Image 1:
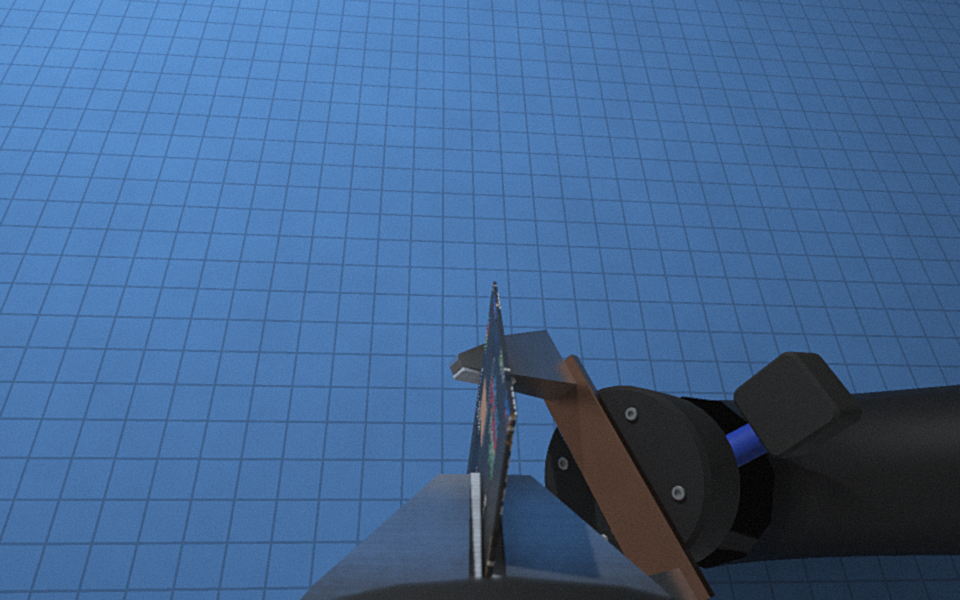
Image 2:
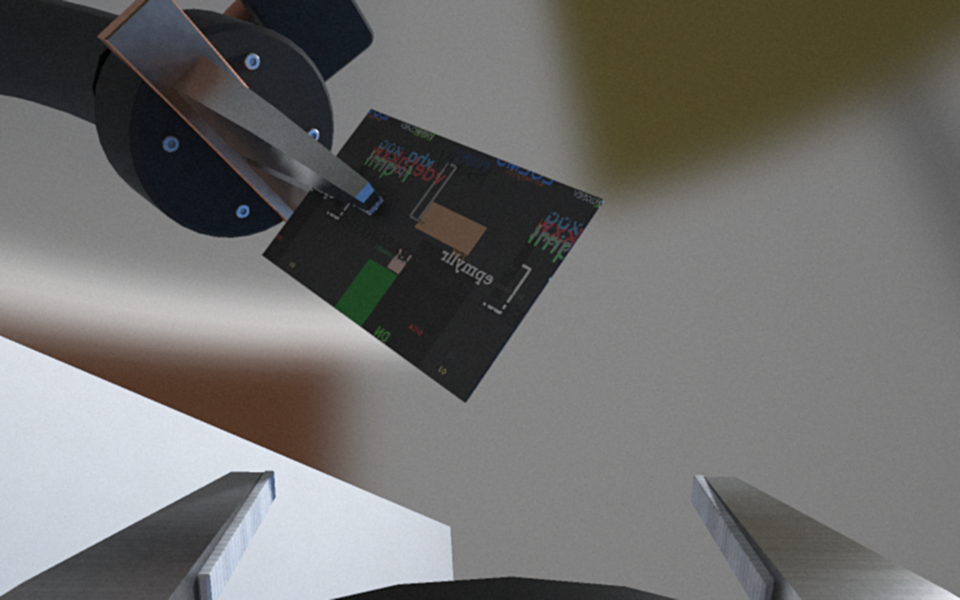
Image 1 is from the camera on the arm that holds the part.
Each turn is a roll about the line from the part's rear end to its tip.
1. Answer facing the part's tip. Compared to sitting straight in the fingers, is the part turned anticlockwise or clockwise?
Anticlockwise
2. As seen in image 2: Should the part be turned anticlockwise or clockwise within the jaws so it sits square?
Clockwise
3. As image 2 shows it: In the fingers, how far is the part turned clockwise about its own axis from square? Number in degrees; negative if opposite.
-7
